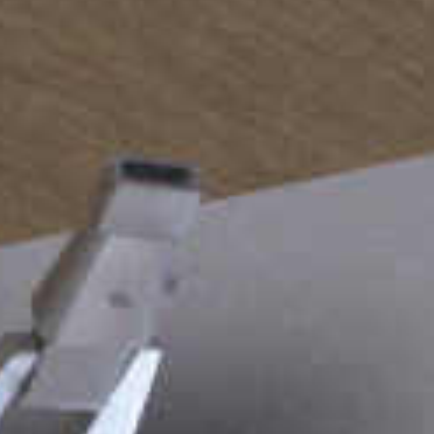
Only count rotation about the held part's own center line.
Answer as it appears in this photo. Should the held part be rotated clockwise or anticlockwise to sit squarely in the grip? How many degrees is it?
9° anticlockwise
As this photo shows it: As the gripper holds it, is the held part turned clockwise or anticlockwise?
Clockwise
